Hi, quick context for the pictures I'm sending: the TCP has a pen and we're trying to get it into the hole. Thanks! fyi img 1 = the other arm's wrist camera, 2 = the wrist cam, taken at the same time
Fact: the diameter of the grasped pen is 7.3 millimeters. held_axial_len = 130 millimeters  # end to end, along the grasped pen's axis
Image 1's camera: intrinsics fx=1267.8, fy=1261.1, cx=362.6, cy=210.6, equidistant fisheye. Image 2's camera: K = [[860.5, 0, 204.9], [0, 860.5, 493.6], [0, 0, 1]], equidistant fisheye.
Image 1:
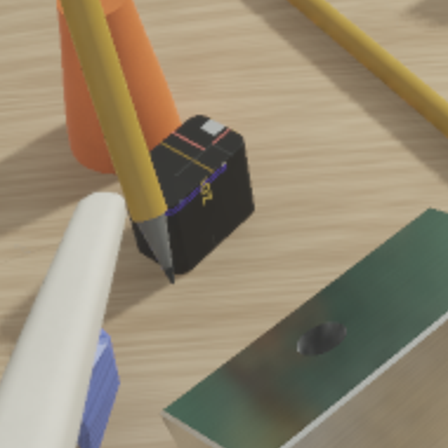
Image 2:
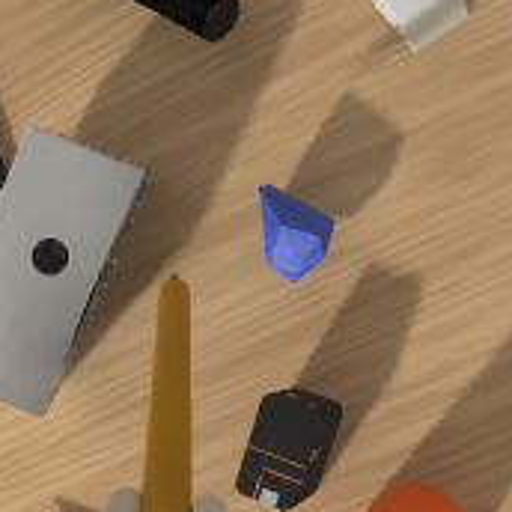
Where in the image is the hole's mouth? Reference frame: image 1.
(321, 338)
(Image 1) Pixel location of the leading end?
(173, 283)
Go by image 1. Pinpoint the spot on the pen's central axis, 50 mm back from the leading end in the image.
(95, 48)
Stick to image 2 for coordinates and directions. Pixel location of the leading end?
(175, 273)
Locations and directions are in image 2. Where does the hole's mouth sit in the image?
(50, 256)
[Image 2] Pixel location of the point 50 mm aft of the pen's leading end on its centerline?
(172, 346)
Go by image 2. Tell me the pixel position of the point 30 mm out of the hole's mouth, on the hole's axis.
(29, 269)
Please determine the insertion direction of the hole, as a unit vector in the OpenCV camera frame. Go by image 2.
[-0.02, -0.36, 0.93]
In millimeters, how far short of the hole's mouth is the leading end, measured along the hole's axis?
11.0 mm
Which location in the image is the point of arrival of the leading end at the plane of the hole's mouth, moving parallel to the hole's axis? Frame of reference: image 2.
(175, 269)
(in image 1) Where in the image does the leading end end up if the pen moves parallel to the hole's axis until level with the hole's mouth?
(194, 326)
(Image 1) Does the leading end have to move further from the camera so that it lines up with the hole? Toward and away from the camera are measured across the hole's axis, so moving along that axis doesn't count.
no
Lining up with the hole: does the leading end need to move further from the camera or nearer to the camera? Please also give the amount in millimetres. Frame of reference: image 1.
nearer, 25.7 mm
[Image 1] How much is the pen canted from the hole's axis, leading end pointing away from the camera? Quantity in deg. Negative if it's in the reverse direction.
-8
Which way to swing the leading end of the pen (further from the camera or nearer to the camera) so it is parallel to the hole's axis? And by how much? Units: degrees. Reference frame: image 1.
further, 8°
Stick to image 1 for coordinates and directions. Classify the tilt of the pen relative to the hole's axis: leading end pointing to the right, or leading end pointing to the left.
left
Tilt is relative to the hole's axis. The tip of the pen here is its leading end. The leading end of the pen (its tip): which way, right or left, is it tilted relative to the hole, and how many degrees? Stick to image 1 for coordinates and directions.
Left, 7°
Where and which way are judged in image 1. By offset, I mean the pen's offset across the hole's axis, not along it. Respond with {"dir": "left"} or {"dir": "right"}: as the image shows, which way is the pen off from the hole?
{"dir": "left"}
